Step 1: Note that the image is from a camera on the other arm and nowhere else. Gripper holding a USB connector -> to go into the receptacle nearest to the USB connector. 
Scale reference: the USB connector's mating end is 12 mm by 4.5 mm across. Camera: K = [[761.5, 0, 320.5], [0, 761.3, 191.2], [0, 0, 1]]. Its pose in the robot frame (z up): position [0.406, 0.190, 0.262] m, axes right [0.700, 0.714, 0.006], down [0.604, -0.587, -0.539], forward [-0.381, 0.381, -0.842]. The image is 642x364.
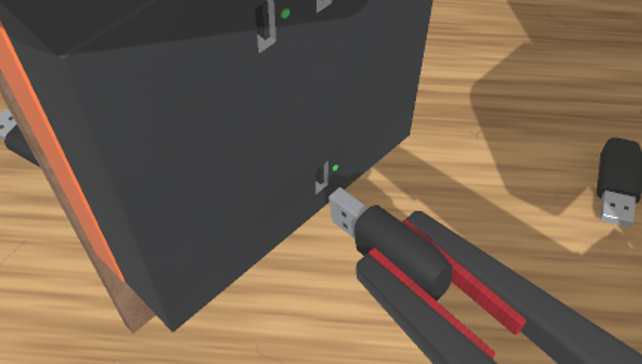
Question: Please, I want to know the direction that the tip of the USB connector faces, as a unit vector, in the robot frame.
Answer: [-0.99, 0.00, -0.14]
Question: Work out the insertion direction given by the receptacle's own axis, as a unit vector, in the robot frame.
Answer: [-1.00, 0.00, 0.00]
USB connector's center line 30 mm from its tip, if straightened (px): (415, 273)
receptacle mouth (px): (322, 177)
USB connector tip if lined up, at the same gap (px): (344, 196)
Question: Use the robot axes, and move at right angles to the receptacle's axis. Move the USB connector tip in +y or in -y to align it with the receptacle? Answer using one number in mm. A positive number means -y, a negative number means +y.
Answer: -3.4
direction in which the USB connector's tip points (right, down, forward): [-0.70, -0.52, 0.49]
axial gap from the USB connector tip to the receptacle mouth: 8.9 mm
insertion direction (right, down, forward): [-0.70, -0.60, 0.38]
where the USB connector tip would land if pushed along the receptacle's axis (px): (313, 185)
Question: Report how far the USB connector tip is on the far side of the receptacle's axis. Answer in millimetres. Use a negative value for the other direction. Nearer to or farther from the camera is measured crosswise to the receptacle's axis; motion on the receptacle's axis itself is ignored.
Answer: -1.2
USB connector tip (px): (335, 204)
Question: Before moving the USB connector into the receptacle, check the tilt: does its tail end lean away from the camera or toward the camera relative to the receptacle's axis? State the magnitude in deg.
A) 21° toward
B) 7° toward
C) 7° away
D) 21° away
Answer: B
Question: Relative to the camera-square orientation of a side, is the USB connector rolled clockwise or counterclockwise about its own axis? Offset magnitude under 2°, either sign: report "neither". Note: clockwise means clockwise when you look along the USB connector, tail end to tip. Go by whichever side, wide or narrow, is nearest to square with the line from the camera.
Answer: clockwise
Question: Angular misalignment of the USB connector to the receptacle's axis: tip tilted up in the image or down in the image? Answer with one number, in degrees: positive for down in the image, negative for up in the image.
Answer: 4
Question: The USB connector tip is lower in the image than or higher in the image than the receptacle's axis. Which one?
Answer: lower
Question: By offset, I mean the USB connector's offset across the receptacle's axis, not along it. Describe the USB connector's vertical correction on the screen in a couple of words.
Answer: Move it up
